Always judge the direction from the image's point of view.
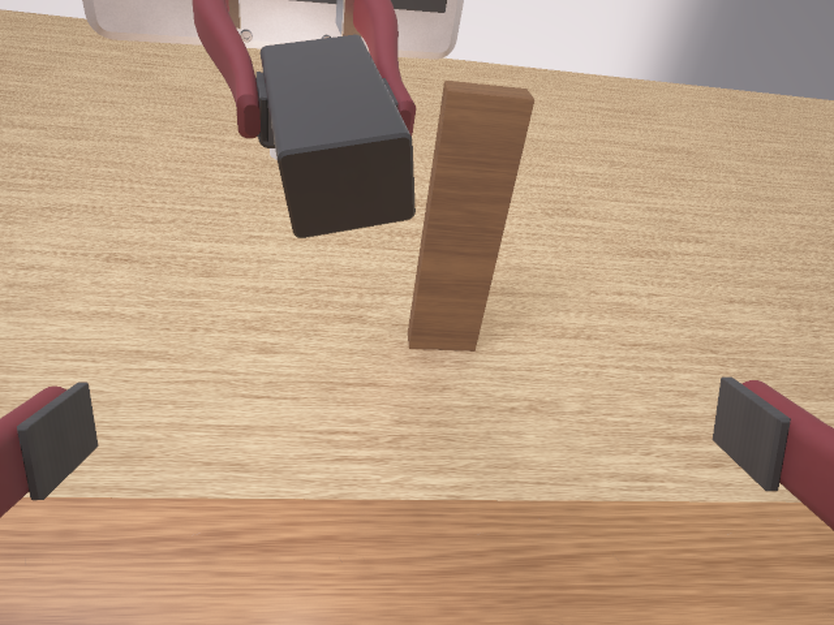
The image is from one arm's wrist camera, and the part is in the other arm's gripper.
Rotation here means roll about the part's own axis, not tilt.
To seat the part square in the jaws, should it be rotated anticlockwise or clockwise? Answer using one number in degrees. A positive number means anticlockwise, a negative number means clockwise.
-10.5

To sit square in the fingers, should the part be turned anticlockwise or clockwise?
Clockwise

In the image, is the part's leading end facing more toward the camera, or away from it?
Toward
